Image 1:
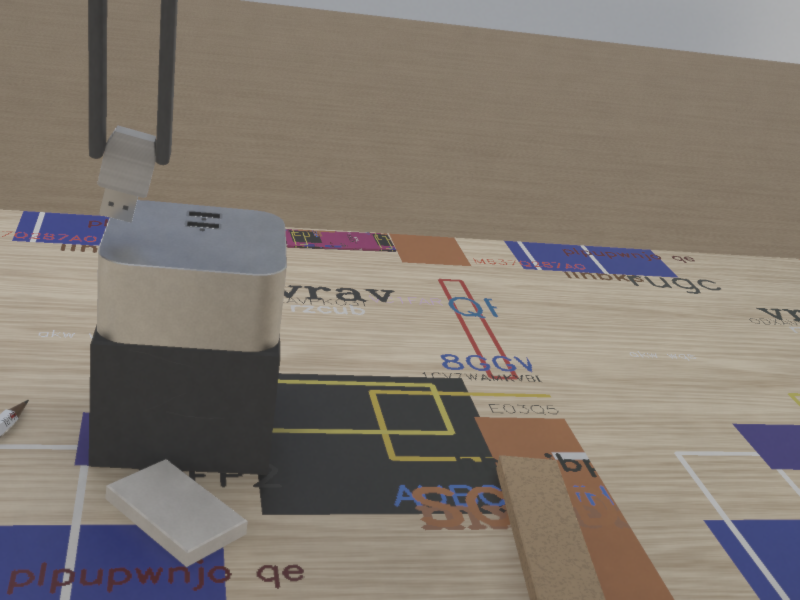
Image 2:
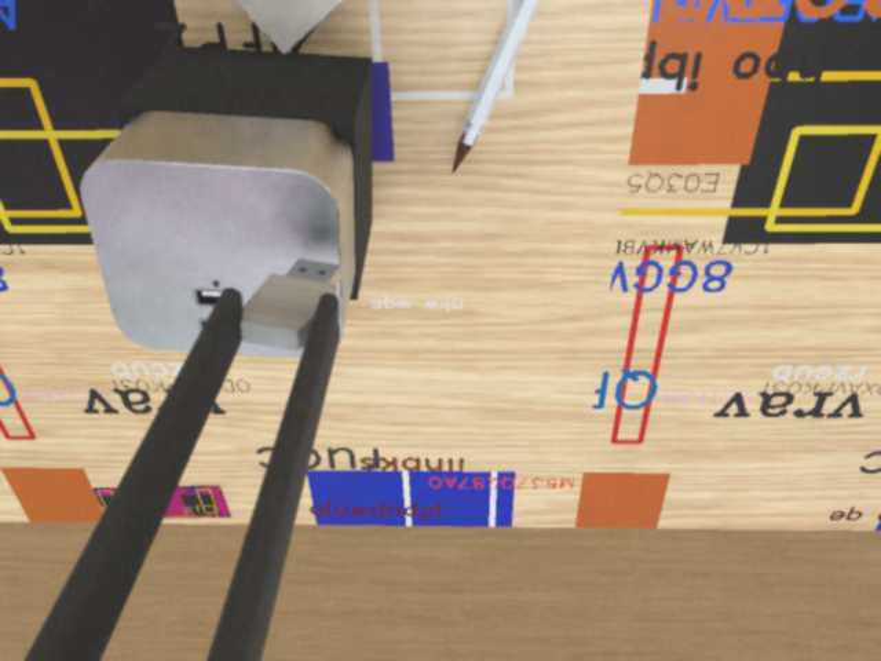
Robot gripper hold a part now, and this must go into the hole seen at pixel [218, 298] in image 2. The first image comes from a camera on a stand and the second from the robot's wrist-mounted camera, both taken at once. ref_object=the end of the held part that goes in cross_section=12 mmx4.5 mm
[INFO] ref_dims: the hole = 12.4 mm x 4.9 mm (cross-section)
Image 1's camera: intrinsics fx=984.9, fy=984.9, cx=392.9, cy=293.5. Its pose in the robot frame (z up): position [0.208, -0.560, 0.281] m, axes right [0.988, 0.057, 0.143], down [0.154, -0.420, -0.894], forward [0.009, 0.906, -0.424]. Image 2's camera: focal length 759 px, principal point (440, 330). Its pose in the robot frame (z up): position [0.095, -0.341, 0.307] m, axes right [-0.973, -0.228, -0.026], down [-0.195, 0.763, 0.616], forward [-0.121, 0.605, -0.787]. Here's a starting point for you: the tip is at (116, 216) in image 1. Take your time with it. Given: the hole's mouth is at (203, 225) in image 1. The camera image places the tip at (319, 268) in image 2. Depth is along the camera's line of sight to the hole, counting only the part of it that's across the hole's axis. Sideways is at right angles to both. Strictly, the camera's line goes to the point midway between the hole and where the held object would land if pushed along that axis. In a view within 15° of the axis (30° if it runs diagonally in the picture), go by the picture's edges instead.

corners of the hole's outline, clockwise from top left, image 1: (187, 221), (219, 224), (218, 228), (186, 226)
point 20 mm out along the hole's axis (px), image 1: (206, 177)
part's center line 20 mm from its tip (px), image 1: (127, 168)
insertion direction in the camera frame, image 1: [-0.14, 0.89, 0.42]
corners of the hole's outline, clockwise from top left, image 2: (195, 290), (239, 292), (241, 306), (198, 303)
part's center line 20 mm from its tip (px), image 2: (292, 305)
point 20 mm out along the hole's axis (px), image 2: (199, 341)
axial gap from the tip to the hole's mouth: 7.7 mm
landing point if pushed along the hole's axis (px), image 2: (324, 253)
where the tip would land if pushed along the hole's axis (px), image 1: (115, 235)
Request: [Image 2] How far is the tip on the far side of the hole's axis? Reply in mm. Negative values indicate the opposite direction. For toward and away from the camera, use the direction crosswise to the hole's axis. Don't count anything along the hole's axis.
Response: -27.4
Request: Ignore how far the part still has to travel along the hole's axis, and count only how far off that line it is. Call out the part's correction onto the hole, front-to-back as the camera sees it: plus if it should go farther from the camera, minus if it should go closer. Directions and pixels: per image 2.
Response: +27.4 mm
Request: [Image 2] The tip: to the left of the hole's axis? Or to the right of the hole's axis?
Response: right
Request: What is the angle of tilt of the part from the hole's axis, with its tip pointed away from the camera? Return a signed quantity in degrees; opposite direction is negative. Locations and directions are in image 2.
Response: 1
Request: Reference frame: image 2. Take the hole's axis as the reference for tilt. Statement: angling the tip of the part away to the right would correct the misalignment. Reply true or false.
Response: false
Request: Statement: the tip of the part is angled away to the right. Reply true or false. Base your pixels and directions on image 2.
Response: true
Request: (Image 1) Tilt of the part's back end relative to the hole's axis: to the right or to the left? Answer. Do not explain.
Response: right
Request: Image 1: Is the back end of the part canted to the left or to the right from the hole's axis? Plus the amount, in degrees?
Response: right, 10 degrees
